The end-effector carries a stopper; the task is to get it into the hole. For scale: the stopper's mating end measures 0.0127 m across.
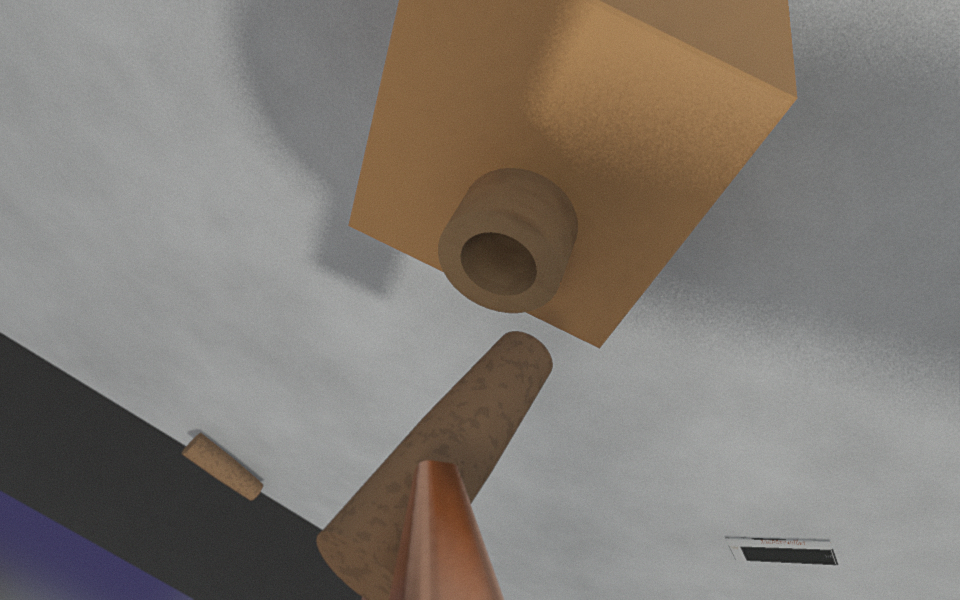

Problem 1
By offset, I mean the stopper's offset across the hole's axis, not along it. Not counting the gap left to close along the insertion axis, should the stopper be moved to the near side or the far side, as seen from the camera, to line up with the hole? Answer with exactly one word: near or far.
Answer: near
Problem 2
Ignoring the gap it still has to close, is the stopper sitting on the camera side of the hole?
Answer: No
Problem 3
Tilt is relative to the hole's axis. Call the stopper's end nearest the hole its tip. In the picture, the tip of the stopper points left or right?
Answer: right
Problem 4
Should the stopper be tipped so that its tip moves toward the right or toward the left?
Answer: Its tip should move toward the left.
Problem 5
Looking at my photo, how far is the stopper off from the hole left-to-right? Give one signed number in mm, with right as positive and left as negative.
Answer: +10.1 mm
